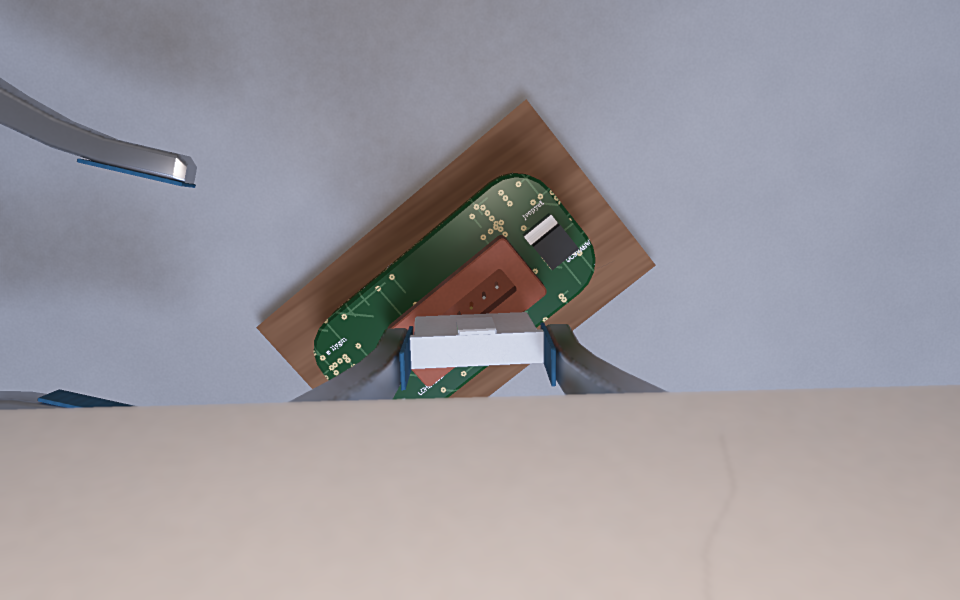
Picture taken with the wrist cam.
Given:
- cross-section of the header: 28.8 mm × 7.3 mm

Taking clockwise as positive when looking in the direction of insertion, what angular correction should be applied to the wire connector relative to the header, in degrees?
-38.1°

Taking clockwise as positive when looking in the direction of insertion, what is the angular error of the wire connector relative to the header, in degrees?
38.1°

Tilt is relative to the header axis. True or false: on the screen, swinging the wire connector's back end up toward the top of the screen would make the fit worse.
False

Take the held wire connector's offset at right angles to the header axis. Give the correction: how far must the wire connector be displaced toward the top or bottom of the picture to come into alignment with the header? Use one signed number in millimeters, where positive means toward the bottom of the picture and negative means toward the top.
-2.8 mm

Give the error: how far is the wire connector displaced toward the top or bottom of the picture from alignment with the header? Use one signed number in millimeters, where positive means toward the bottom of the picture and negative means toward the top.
+2.8 mm

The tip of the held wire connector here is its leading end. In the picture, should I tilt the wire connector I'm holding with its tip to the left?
No

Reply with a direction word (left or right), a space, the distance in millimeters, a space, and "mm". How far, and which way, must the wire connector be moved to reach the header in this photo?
left 1.8 mm

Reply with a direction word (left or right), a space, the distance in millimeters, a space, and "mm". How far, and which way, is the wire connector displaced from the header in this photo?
right 1.8 mm

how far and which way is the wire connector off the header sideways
1.8 mm right
